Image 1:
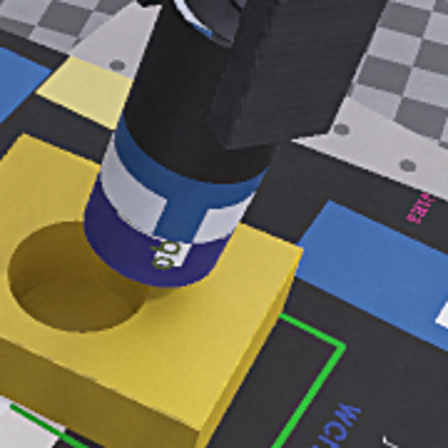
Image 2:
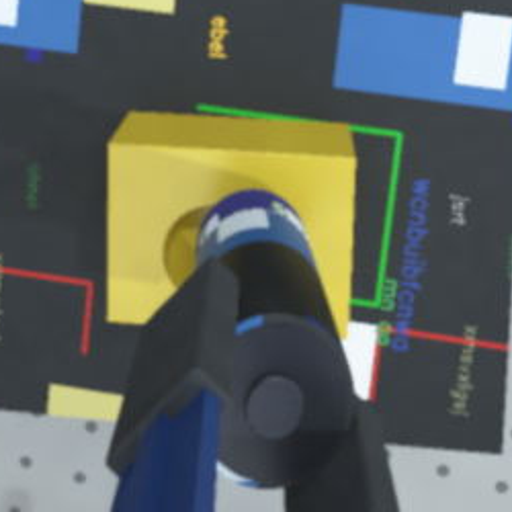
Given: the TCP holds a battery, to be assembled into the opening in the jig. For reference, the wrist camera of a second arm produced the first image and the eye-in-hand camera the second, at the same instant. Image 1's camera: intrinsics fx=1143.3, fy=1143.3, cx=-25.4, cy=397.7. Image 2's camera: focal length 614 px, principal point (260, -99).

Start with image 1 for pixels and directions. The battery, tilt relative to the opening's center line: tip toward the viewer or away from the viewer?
Toward
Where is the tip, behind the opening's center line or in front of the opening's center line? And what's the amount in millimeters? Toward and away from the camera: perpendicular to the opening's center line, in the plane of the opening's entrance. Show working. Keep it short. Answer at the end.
Image 1: tip at (150, 234), opening at (79, 274)
Image 2: tip at (251, 244), opening at (215, 256)
Let g be the gap along the axis, d the offset away from image 1's camera, and s the offset to the right in image 1
s ≈ 12.0 mm
In image 1 it looks 8.5 mm out along the axis: 0.63 g + 0.77 d - 0.03 s = 8.5
In image 2 it looks -4.1 mm out along the axis: 0.57 g - 0.7 d - 0.42 s = -4.1
Solving: g = 7.9 mm, d = 5.1 mm
Answer: Behind, 5.1 mm
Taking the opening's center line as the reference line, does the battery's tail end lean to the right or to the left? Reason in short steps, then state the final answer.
Tip at (150, 234)
30 mm back along its center line: (208, 107)
If it were straight, that would be at (173, 110)
The difference has a component of 35.1 px to the right
At about 6.26 px/mm, that's 35.1 / 6.26 = 5.6 mm
Its tail end leans asin(5.6 / 30) = 11° that way, so its tip points to the left
Answer: Right
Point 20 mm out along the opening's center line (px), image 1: (87, 201)
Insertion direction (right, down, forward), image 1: [0.01, 0.54, 0.84]
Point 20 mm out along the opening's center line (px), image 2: (202, 315)
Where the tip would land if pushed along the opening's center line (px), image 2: (253, 224)
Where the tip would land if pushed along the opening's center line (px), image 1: (145, 262)
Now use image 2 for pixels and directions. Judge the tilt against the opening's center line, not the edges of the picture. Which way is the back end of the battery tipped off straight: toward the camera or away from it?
The back end is tipped toward the camera.
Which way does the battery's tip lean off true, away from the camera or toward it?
Away
